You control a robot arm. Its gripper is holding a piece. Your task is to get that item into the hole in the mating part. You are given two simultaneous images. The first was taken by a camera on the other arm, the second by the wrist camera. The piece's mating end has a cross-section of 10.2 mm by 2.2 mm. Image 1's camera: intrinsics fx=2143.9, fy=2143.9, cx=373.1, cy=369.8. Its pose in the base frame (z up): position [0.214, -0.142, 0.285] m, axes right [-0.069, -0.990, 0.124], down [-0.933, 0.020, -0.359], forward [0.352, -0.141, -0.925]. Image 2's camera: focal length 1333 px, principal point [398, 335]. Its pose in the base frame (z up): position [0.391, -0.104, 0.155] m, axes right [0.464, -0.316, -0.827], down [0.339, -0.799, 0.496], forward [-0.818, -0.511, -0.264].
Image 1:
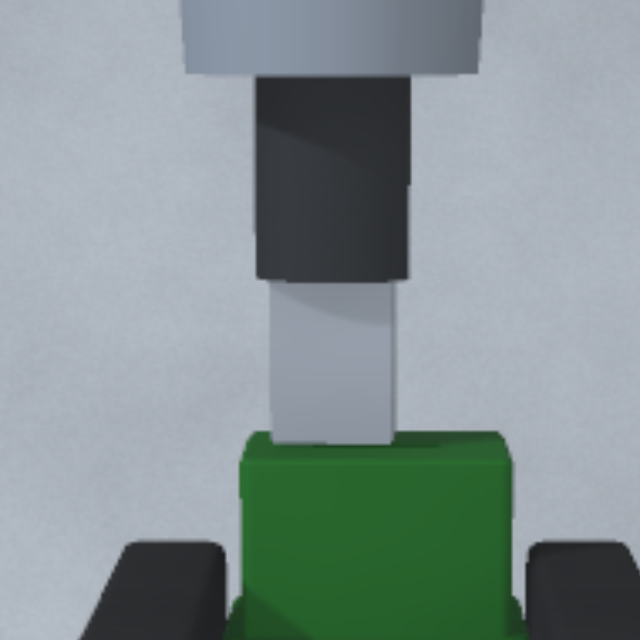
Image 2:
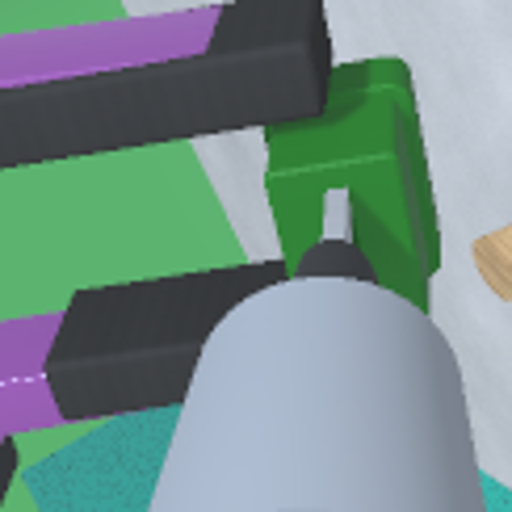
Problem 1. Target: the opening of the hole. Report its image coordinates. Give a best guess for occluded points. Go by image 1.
[376, 445]
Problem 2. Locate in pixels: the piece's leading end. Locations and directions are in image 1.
[333, 441]
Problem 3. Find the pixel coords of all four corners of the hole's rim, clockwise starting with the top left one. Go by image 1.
[313, 442], [438, 442], [439, 447], [313, 447]
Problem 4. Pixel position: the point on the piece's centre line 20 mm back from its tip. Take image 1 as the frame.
[332, 200]
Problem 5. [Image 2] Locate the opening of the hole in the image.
[350, 258]
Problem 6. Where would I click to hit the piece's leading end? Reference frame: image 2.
[341, 230]
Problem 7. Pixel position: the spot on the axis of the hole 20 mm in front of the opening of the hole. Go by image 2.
[344, 363]
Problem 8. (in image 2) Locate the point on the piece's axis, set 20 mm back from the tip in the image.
[334, 333]
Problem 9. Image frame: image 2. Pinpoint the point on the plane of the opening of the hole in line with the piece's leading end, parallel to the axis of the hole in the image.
[341, 228]
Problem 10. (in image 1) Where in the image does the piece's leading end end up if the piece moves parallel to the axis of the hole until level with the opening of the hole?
[333, 445]
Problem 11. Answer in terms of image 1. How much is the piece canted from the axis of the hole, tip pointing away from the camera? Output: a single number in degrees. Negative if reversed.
0
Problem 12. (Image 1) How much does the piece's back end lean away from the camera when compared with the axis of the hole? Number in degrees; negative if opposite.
0
